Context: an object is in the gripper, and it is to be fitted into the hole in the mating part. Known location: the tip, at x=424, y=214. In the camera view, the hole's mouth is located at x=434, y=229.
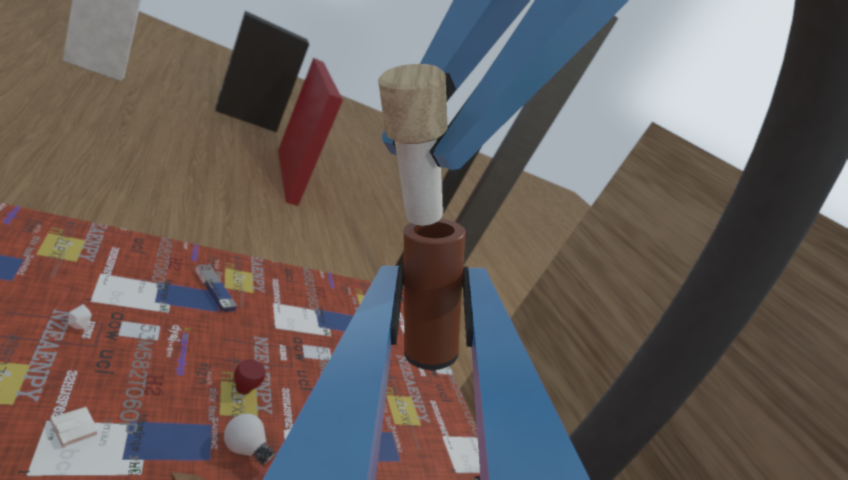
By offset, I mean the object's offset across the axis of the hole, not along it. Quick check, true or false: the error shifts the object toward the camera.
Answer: False
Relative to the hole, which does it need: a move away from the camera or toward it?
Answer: toward
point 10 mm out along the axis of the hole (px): x=434, y=200
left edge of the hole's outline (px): x=413, y=229
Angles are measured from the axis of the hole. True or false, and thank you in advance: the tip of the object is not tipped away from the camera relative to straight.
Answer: False
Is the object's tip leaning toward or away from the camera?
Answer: It's leaning away from the camera.
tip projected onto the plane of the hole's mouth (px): x=424, y=222
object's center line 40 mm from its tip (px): x=413, y=97
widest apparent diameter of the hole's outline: 41 px
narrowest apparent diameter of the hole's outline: 17 px
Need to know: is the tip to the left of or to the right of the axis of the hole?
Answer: left
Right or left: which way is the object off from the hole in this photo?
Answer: It's off to the left.
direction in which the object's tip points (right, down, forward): [0.07, 0.79, 0.61]
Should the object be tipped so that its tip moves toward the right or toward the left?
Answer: Its tip should move toward the left.
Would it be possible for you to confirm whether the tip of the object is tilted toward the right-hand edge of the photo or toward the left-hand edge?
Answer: It is tilted toward the right-hand edge.
